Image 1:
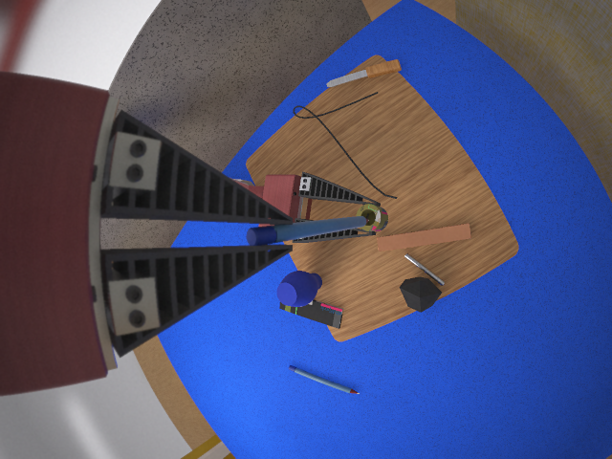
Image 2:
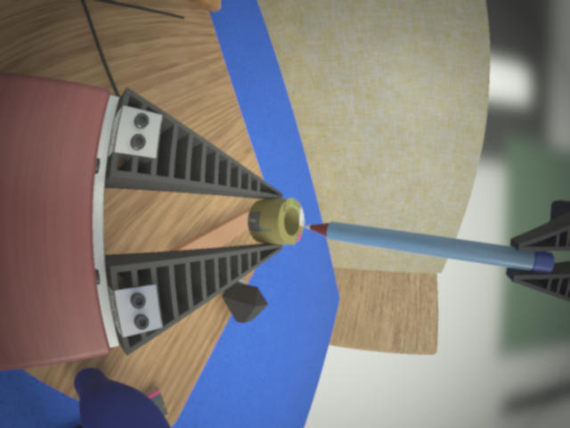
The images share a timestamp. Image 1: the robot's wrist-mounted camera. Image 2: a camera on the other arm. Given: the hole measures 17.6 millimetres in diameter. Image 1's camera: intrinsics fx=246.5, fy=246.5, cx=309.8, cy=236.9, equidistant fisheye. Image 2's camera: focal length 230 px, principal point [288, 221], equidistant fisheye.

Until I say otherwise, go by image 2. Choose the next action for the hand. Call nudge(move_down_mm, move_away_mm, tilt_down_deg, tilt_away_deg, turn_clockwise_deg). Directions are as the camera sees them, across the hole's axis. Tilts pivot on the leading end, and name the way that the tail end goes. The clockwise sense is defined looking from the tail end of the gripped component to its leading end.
nudge(-2.8, -4.3, -7, -1, 0)
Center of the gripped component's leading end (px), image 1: [368, 220]
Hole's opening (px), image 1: [368, 217]
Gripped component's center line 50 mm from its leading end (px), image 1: [344, 223]
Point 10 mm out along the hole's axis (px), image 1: [364, 216]
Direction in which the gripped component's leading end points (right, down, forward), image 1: [0.61, -0.12, 0.78]
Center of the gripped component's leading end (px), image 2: [304, 226]
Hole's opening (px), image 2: [292, 221]
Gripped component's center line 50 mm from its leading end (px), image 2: [385, 238]
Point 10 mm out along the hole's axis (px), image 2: [306, 221]
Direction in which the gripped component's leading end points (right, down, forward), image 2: [-0.83, -0.12, 0.54]
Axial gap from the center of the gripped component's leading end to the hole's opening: 6 mm
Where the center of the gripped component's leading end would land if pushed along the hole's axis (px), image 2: [295, 226]
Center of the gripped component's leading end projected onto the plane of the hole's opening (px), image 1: [371, 220]
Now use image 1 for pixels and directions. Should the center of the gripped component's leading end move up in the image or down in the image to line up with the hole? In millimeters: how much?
Up, 3 mm
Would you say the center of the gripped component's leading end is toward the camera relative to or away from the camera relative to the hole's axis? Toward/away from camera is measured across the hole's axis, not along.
Toward
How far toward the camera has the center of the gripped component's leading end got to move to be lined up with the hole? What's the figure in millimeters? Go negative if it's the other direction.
-4
